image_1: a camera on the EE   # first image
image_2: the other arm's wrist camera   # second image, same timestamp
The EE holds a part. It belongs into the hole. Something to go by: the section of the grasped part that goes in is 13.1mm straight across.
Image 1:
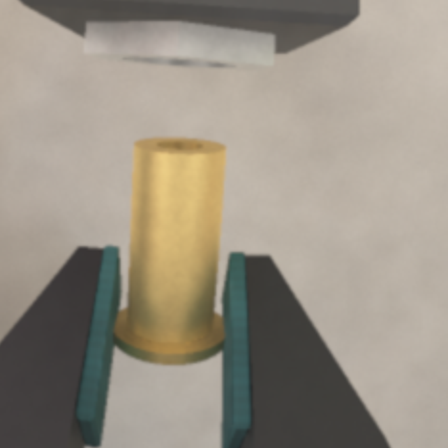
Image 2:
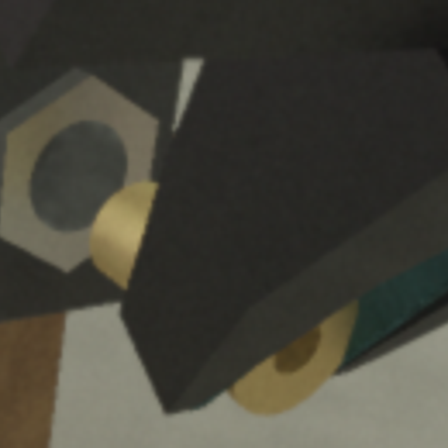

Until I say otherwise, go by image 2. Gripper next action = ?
Swing the part's back end 3.7° toward the top of the picture and 3.8° to the near side, pivoting on its tip. Move the part 0.0023 m toward the top of the picture and 0.0024 m to the near side. Then guide it straight in.
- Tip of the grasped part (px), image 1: [180, 145]
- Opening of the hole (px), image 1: [179, 62]
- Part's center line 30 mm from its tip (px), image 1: [169, 333]
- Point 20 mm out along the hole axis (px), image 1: [168, 208]
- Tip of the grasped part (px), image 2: [131, 228]
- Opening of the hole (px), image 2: [79, 177]
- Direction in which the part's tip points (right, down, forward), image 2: [-0.50, -0.50, 0.71]
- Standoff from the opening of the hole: 0.0114 m
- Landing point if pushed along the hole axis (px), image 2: [82, 199]
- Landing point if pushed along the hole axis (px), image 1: [186, 64]
